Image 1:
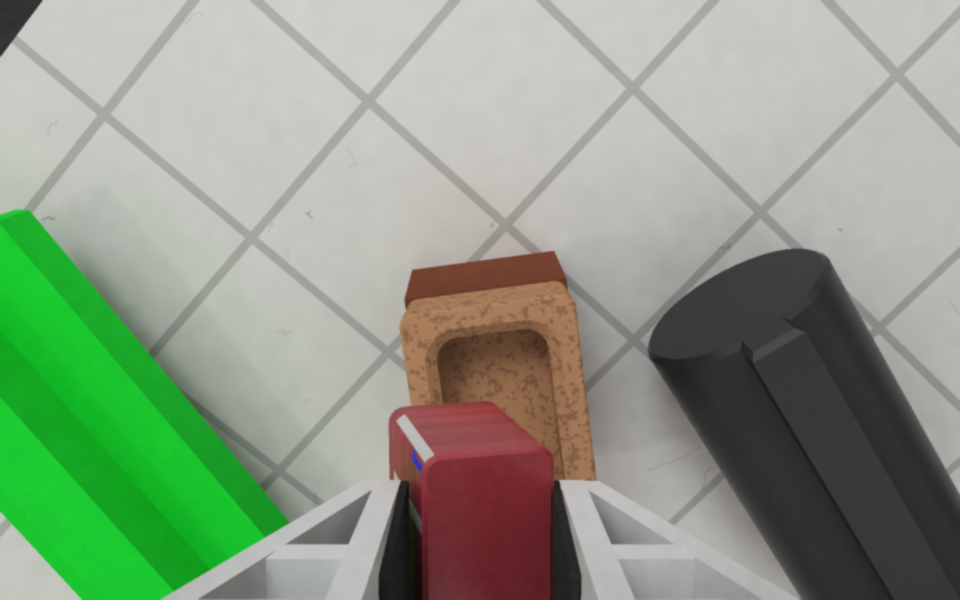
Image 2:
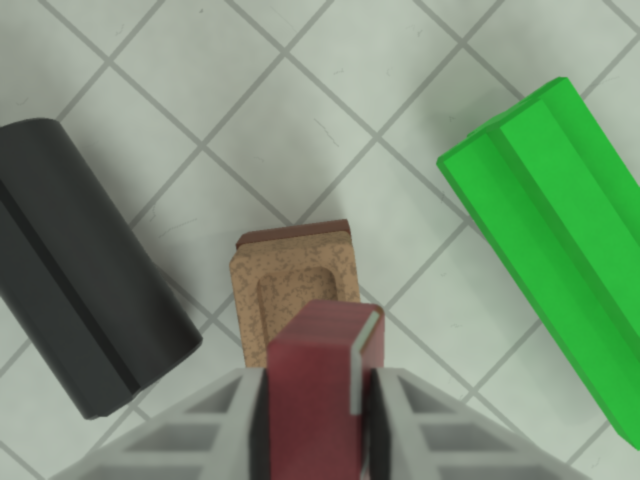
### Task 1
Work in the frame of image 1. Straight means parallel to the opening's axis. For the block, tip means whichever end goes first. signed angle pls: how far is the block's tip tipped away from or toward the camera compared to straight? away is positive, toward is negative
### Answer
+2°
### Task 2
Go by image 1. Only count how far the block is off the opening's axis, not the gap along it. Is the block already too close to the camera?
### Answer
No
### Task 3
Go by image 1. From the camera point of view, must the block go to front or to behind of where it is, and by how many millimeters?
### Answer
To front, 2 mm
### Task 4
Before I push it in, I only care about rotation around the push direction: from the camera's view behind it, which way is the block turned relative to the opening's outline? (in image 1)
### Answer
Clockwise
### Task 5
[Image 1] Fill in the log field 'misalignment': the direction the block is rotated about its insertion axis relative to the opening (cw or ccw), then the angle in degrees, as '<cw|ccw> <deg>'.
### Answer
cw 8
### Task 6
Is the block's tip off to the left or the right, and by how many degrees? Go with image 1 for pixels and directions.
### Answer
The left, 15°
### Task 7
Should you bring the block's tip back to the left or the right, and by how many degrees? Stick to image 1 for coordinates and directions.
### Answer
The right, 15°
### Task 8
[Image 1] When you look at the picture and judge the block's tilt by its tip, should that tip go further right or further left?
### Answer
The tip should go further right.
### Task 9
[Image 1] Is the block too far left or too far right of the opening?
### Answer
left
